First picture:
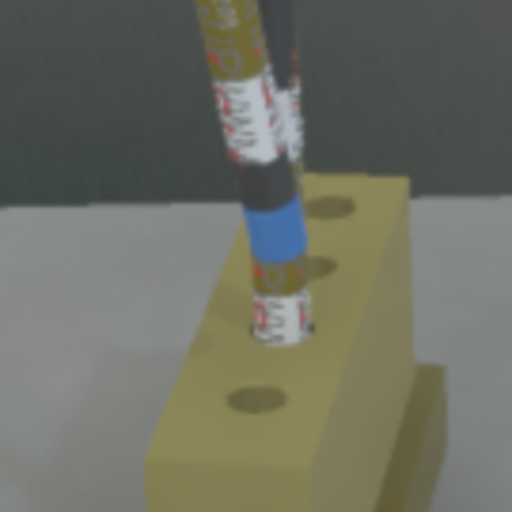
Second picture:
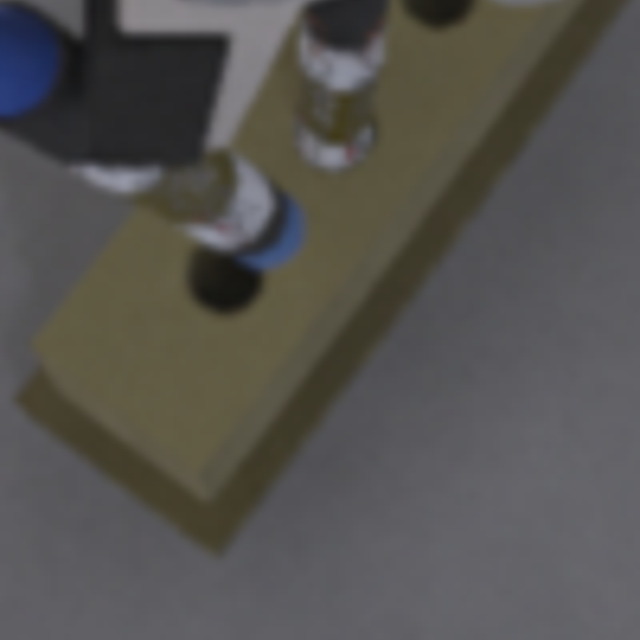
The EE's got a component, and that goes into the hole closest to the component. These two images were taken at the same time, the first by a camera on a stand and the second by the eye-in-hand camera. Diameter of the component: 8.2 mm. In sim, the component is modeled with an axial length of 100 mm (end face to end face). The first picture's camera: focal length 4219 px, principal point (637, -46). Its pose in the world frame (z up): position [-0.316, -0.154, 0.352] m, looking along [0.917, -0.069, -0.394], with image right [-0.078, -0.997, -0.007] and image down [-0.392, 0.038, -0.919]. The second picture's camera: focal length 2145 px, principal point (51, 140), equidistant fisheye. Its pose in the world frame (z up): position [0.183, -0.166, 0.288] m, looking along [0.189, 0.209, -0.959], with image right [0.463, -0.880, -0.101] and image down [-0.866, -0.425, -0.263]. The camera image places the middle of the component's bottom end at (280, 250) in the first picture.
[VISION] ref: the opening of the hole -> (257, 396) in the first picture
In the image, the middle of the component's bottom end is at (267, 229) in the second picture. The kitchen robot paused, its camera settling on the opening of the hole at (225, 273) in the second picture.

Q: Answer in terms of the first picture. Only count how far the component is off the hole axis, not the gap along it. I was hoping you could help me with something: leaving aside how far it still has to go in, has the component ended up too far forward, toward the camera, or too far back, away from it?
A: back

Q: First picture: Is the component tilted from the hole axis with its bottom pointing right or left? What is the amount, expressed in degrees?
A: right, 8°

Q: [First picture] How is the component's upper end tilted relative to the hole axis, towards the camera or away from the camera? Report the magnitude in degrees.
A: towards, 10°

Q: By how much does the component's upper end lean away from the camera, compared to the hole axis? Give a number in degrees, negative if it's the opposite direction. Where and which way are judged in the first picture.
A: -10

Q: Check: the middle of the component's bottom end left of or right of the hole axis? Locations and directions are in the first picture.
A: right

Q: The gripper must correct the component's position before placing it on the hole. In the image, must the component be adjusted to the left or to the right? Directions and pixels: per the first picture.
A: To the left
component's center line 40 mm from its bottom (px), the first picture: (230, 24)
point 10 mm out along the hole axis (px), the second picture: (223, 255)
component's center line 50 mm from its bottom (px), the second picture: (143, 149)
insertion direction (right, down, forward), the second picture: [0.10, 0.26, 0.96]
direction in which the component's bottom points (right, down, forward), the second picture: [0.29, 0.17, 0.94]
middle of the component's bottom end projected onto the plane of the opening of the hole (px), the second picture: (268, 274)
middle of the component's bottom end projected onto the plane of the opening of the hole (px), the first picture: (287, 388)
